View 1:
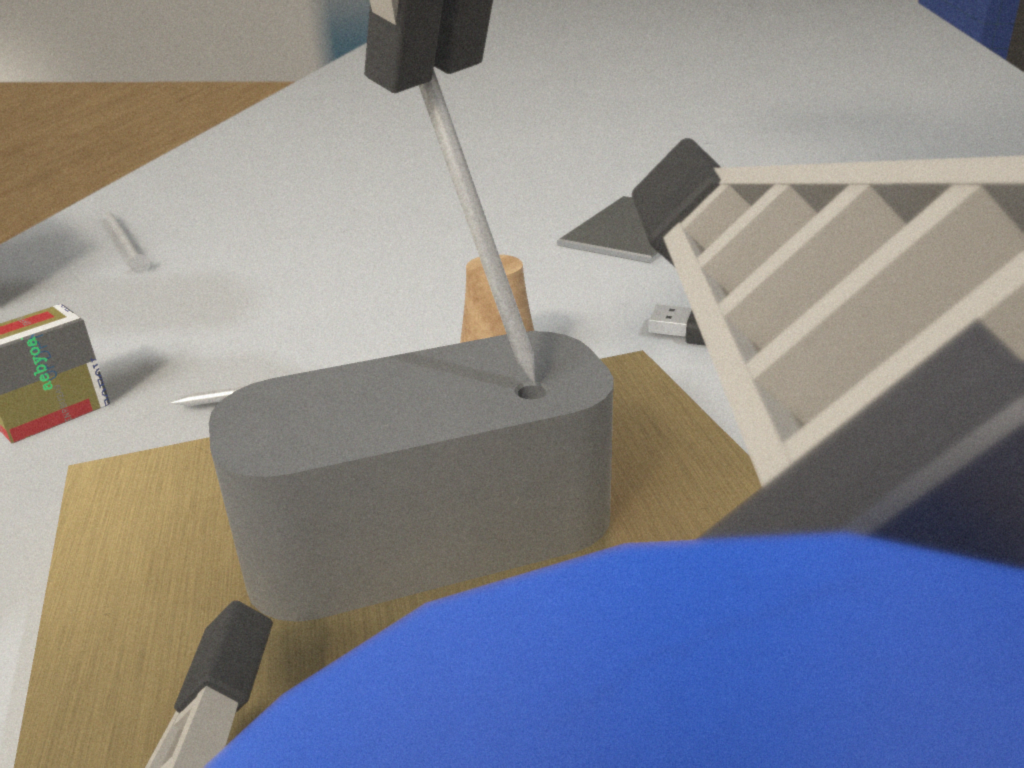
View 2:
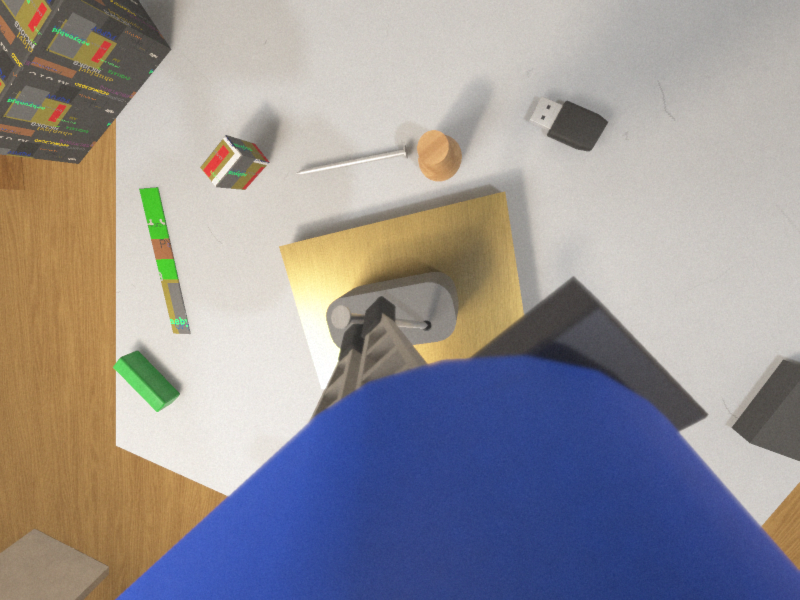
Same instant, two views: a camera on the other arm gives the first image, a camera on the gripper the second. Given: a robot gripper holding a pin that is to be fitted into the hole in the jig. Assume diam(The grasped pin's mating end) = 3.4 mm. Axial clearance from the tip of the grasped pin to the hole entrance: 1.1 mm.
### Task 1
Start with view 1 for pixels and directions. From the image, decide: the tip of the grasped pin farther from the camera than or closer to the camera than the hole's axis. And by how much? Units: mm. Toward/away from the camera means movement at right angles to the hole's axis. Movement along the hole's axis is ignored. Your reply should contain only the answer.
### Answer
Farther, 0.5 mm
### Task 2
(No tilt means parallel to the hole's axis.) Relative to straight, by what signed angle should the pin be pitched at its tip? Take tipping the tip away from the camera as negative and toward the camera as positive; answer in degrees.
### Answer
-19°
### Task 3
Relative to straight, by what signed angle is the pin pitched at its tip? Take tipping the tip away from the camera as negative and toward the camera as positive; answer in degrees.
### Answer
+19°
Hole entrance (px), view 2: [426, 325]
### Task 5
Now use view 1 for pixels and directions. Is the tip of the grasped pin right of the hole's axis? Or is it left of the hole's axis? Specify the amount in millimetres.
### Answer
Right, 0.5 mm
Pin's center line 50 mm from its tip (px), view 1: [438, 111]
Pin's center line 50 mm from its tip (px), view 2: [378, 320]
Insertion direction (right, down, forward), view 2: [0.21, -0.25, 0.94]
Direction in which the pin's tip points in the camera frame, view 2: [0.45, 0.11, 0.88]
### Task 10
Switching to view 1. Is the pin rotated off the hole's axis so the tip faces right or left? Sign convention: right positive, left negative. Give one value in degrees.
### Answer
+17
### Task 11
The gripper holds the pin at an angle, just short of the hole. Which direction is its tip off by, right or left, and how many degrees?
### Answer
Right, 17 degrees
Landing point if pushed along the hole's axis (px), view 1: [534, 388]
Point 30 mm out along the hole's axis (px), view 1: [527, 232]
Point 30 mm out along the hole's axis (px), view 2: [417, 347]
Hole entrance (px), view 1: [531, 390]
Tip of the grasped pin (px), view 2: [427, 325]
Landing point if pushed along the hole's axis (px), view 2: [427, 324]
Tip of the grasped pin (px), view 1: [534, 383]
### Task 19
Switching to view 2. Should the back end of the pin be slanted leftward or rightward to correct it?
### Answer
It should be slanted rightward.
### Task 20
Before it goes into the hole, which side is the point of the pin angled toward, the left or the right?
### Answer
It's angled toward the right.
